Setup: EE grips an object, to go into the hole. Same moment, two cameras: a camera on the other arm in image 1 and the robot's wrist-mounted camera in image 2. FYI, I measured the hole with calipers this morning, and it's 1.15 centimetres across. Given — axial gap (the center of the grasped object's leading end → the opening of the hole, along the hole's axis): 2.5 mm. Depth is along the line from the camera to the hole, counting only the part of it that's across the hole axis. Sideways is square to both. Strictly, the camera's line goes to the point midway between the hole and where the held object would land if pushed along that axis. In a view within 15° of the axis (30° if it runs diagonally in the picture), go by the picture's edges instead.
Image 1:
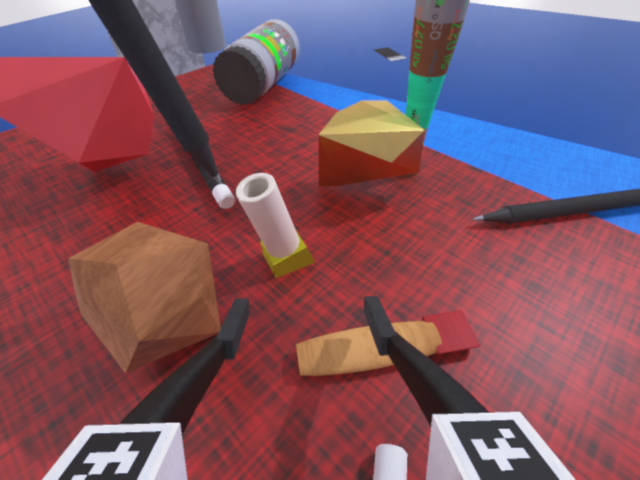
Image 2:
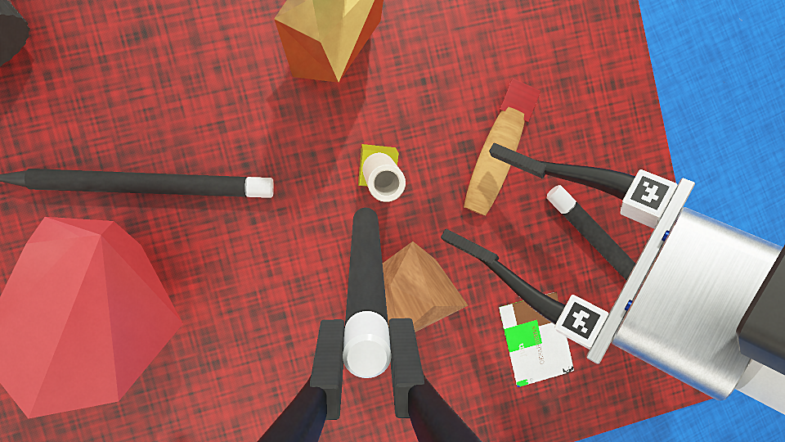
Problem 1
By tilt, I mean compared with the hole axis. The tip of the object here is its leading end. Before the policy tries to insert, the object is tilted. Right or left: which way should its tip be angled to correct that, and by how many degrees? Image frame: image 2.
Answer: Left, 3.6 degrees

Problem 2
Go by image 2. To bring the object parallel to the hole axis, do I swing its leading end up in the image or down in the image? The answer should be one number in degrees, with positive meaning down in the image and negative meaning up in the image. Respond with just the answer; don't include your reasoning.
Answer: 0.0

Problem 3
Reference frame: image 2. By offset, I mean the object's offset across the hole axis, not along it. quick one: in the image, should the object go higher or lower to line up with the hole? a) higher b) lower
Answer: a

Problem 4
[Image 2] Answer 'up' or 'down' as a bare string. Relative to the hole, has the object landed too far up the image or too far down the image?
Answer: down
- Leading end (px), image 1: (220, 183)
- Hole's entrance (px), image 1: (254, 186)
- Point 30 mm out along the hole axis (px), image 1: (224, 124)
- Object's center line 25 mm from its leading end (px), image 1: (189, 132)
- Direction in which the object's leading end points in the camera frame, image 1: [0.24, 0.64, 0.73]
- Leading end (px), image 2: (365, 208)
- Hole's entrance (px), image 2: (386, 183)
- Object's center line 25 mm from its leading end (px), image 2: (365, 222)
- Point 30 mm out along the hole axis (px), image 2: (394, 197)
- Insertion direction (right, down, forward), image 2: [-0.10, -0.25, 0.96]
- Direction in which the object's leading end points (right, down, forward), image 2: [-0.04, -0.26, 0.97]
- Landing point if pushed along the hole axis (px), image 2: (365, 207)
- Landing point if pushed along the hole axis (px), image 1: (223, 188)

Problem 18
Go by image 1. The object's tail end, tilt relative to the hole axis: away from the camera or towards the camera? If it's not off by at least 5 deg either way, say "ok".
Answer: ok

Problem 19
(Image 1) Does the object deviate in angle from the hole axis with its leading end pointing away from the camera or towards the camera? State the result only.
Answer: Towards
